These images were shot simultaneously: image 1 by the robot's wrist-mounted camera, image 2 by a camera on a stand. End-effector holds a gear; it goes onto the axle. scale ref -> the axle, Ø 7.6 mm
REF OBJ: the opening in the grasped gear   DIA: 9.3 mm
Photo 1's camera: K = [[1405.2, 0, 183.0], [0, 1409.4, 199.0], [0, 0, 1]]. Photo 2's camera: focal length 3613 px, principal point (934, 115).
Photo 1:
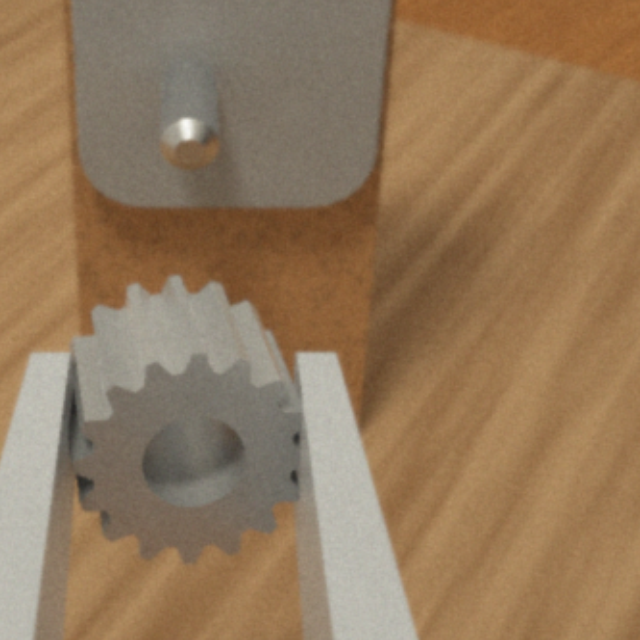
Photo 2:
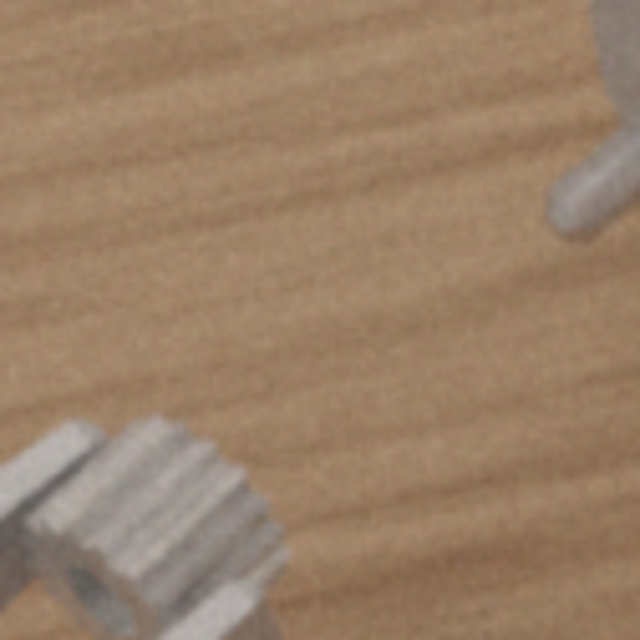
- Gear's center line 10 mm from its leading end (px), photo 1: (185, 427)

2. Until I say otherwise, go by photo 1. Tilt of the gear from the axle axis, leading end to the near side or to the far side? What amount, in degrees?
12° to the far side

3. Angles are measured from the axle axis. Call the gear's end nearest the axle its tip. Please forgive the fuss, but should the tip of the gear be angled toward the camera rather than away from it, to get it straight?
Yes
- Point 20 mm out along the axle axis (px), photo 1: (190, 243)
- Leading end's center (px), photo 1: (171, 375)
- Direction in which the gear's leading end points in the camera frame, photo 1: [-0.14, -0.37, 0.92]
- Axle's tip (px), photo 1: (189, 152)
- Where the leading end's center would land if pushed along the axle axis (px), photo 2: (540, 210)
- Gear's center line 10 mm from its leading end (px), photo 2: (142, 560)

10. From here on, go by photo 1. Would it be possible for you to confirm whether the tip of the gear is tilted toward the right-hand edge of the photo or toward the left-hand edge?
It is tilted toward the left-hand edge.
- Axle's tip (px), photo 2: (555, 229)

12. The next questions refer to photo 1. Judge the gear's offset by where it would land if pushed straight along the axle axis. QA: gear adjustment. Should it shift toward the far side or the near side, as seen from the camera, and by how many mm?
Far side, 1.9 mm

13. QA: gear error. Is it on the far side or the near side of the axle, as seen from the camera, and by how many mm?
Near side, 1.9 mm
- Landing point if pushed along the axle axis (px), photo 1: (173, 139)
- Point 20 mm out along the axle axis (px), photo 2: (414, 352)
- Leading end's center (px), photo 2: (211, 495)
